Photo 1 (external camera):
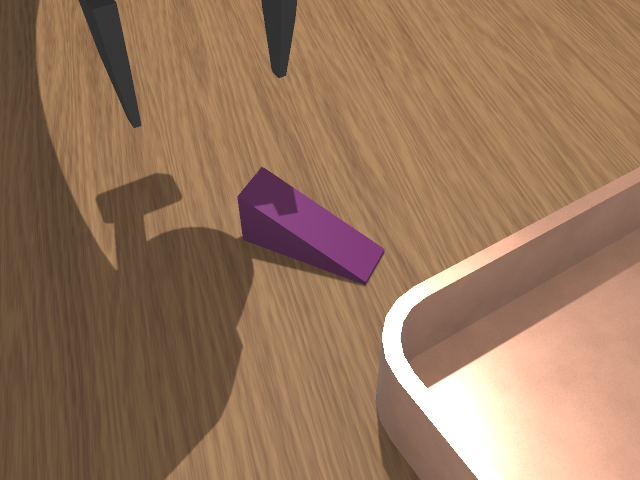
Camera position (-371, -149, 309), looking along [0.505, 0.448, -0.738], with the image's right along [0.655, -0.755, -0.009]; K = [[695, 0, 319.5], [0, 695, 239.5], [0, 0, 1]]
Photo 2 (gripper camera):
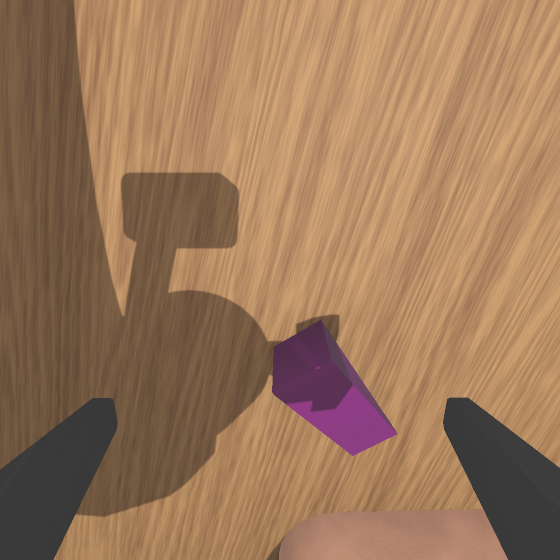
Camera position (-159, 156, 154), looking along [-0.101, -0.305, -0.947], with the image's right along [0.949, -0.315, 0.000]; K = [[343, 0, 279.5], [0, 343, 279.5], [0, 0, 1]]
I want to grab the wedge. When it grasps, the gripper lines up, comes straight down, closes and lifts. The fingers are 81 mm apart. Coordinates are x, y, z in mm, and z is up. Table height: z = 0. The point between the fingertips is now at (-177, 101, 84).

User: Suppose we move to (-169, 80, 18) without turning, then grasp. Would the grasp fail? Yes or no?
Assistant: Yes

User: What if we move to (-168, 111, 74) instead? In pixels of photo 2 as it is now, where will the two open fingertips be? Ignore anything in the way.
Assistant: (148, 348) and (458, 348)
